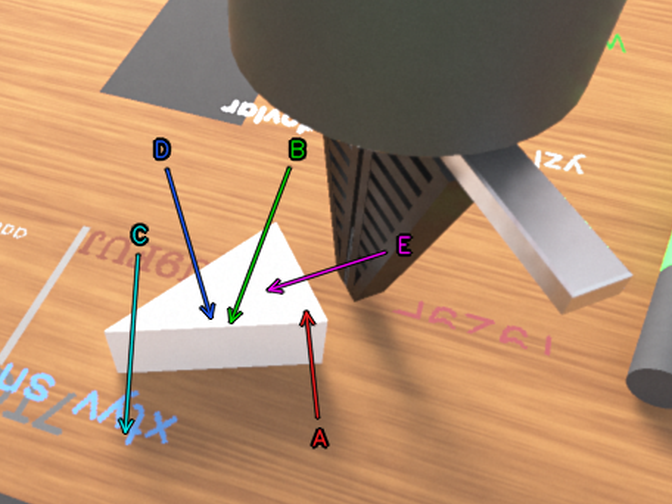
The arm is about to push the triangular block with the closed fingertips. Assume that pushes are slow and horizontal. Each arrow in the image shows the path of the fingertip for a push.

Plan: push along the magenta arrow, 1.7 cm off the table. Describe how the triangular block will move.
It slides along with almost no turn.
